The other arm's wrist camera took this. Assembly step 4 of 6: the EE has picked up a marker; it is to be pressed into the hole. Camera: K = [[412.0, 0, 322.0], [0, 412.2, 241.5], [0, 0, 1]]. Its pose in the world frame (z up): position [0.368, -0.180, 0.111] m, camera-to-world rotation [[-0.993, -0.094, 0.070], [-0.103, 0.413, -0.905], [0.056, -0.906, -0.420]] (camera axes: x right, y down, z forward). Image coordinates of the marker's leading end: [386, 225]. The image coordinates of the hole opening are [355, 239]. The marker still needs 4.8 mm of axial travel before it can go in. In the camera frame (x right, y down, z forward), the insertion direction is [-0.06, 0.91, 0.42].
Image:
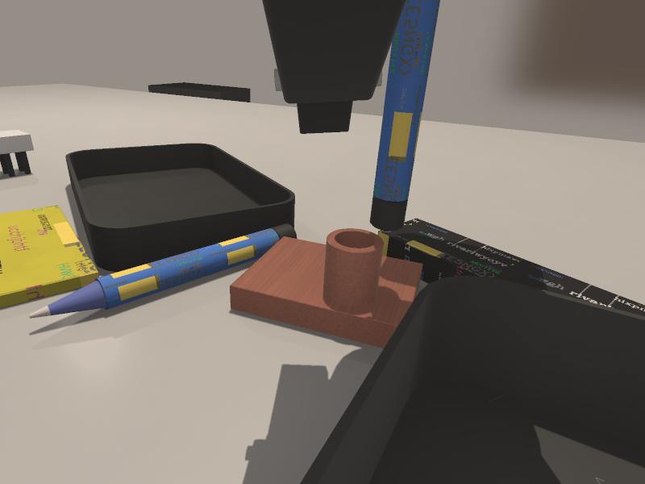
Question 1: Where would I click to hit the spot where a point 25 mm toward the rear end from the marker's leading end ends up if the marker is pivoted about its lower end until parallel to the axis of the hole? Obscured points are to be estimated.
[393, 169]

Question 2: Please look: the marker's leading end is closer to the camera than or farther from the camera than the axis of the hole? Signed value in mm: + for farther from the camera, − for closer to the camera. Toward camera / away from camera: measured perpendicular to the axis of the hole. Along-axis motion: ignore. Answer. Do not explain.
+8.1

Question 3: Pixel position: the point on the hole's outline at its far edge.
[356, 231]

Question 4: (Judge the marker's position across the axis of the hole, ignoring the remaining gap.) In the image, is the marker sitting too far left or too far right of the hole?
Right

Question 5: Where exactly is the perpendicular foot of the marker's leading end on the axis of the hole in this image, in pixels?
[356, 229]

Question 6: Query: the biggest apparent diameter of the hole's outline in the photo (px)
41

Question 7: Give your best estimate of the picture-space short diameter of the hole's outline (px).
17

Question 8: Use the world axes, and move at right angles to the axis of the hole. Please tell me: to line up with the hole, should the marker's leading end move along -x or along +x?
+x

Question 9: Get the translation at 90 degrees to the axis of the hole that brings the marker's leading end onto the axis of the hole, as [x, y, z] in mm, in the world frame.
[13.0, 7.5, 0.0]

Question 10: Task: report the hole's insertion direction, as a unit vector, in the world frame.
[0.00, 0.00, -1.00]

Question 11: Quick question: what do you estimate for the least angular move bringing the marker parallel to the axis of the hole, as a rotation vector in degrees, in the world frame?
[0, 1, 0]

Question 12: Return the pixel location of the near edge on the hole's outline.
[353, 247]

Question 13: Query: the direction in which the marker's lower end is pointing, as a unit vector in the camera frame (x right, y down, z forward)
[-0.07, 0.90, 0.42]
